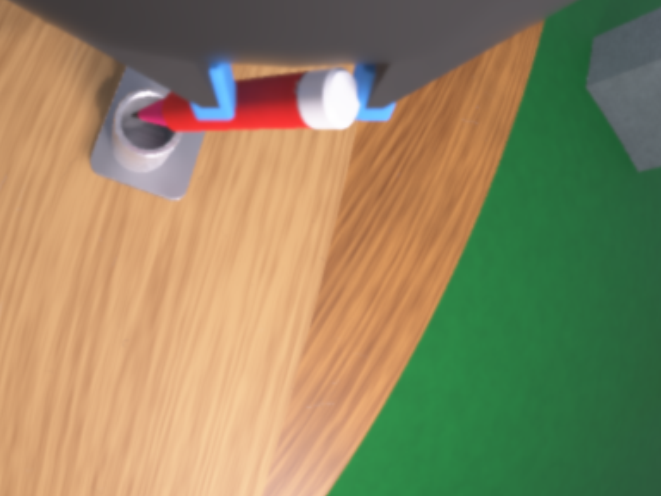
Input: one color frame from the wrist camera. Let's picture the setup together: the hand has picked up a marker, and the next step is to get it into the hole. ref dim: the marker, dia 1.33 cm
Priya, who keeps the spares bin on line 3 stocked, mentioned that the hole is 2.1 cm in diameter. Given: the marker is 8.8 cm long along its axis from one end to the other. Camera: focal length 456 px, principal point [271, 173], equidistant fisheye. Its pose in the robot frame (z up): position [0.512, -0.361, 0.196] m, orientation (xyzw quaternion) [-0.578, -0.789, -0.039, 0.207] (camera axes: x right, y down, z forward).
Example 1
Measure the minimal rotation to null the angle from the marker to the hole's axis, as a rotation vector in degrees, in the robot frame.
[28, -3, 0]
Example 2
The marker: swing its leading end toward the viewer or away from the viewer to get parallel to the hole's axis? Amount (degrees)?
toward, 4°
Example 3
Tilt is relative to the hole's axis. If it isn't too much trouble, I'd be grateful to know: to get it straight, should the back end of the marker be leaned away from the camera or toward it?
Away
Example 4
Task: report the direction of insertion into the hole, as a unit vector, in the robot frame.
[0.00, 0.00, -1.00]
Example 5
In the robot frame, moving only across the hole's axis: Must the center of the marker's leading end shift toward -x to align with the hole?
yes
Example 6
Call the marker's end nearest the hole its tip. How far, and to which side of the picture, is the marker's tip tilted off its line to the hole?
28° to the left
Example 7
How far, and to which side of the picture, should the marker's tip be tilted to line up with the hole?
28° to the right
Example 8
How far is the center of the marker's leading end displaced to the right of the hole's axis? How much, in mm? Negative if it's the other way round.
-7
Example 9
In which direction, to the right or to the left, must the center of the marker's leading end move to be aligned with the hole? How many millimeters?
right, 7 mm
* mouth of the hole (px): [149, 121]
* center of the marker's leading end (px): [132, 115]
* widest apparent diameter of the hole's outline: 57 px
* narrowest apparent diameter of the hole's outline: 54 px
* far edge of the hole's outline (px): [158, 95]
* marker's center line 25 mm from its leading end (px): [172, 111]
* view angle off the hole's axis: 18°
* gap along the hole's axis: 4 mm
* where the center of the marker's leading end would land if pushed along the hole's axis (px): [131, 118]
